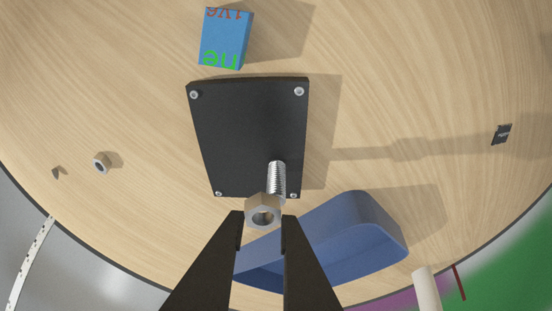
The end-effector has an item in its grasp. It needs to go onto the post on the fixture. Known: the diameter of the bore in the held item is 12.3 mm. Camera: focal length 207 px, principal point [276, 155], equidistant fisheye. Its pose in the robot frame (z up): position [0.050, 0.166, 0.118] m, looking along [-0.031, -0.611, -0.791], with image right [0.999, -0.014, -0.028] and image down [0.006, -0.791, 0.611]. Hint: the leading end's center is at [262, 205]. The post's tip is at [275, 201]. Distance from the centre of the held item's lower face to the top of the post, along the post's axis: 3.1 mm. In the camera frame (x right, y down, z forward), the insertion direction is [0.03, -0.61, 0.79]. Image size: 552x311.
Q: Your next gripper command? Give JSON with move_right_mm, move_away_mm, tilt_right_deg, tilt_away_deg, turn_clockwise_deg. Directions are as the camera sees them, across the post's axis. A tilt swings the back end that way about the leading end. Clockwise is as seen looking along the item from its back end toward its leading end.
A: {"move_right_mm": 7.6, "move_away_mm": -0.4, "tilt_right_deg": -7, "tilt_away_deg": 7, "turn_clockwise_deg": 0}

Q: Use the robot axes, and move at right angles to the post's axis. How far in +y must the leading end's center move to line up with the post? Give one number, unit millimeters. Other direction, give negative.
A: -0.2

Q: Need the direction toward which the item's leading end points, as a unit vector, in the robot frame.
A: [-0.14, -0.10, -0.99]

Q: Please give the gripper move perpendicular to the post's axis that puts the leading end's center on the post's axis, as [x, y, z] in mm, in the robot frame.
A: [7.6, -0.2, 0.0]

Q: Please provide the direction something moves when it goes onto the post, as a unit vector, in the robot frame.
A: [0.00, 0.00, -1.00]

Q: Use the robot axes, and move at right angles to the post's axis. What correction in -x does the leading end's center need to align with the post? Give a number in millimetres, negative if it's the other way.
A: -7.6
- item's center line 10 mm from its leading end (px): [263, 218]
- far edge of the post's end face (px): [275, 207]
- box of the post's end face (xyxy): [265, 195, 285, 207]
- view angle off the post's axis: 51 deg
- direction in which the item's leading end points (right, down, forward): [-0.11, -0.52, 0.85]
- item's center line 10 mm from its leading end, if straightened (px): [260, 219]
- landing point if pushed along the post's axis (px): [262, 201]
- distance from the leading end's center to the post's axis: 7.6 mm
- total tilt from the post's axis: 10 deg
